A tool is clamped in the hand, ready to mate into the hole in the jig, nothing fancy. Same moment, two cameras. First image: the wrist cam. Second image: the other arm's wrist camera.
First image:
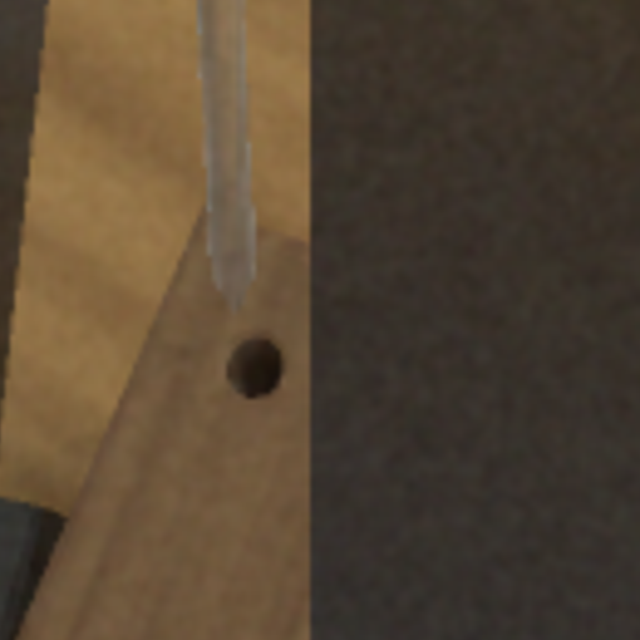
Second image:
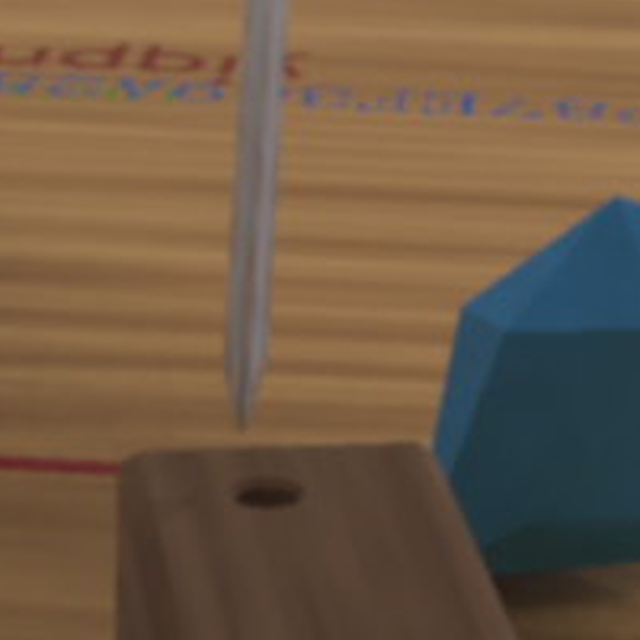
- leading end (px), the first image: (235, 310)
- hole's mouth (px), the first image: (252, 366)
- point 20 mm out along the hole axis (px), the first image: (131, 284)
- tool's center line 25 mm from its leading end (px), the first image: (221, 28)
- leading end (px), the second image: (240, 431)
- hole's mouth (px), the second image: (265, 492)
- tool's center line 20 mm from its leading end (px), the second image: (261, 86)
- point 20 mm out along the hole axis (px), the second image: (274, 152)
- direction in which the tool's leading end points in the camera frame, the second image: [-0.04, 0.97, -0.24]
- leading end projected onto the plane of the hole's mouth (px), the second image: (239, 477)
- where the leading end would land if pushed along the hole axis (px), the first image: (250, 321)
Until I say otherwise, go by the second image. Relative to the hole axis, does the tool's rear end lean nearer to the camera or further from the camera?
further
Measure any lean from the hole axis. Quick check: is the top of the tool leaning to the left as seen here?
No.
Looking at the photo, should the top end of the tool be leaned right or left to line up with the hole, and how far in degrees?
Left, 2°
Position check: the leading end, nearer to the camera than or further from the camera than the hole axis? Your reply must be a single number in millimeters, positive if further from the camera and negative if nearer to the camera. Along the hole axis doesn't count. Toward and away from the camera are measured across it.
2.2
